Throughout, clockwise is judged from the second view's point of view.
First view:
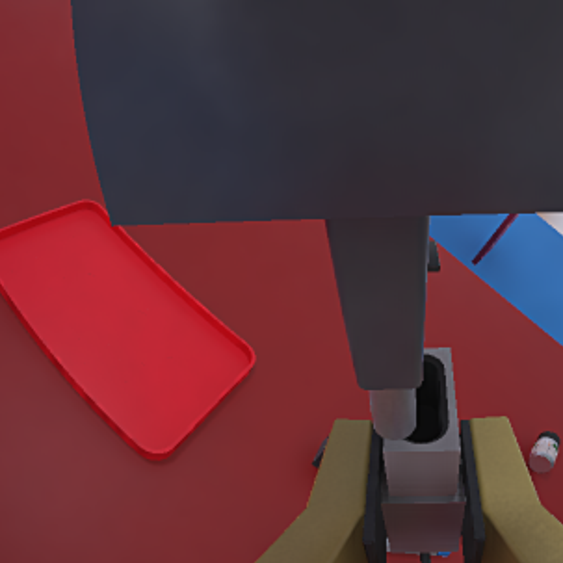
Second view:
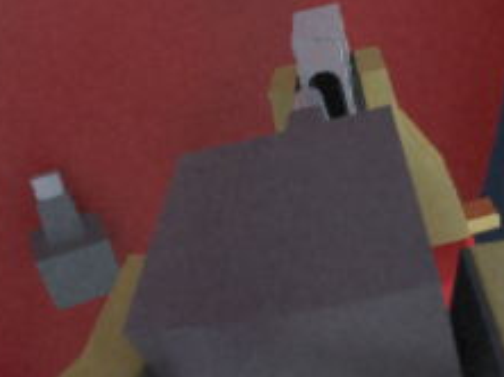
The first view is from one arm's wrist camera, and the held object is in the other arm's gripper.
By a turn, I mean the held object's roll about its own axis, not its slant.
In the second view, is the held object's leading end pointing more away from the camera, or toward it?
away
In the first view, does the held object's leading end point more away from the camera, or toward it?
away
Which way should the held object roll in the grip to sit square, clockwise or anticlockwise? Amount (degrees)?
clockwise, 14.0°
